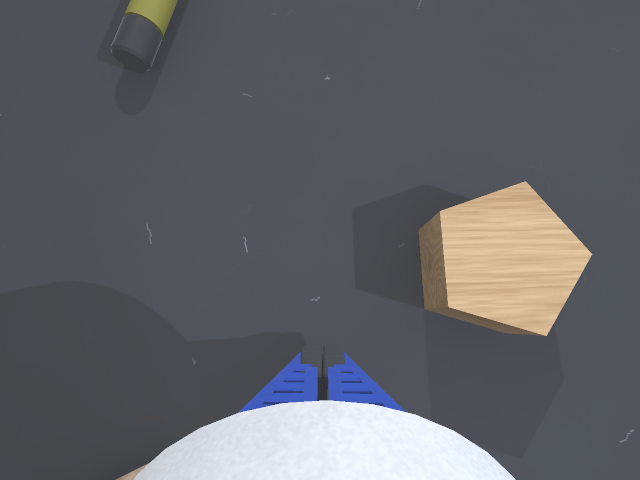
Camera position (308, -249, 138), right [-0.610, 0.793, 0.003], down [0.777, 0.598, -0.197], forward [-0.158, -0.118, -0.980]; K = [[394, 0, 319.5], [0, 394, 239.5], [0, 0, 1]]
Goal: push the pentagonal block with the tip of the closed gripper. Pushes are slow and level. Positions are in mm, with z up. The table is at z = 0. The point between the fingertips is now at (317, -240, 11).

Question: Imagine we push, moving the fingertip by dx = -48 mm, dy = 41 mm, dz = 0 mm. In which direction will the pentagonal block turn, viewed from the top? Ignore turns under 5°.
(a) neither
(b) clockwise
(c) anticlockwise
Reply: c

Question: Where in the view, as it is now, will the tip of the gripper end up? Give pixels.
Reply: (518, 317)

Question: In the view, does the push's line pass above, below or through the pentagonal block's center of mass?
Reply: Below it

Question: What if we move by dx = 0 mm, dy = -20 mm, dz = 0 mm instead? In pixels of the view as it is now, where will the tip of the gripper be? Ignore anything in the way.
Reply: (271, 318)

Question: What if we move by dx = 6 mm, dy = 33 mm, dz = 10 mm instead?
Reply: (405, 457)
